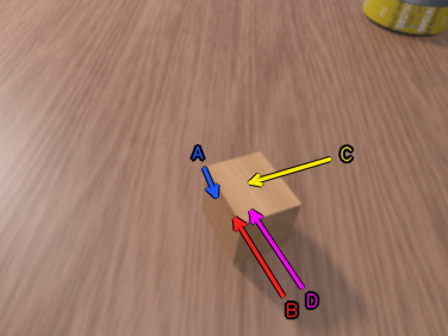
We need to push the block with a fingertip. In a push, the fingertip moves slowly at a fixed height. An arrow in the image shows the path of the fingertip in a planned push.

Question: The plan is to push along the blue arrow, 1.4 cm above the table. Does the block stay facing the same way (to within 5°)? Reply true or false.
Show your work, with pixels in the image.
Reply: The push goes from (204, 168) to (215, 196).
In the image, it goes mostly down.
The center of mass is at (246, 206).
The push's line passes left of the center of mass.
Pushing down, left of the center of mass, turns it counterclockwise.
Answer: false
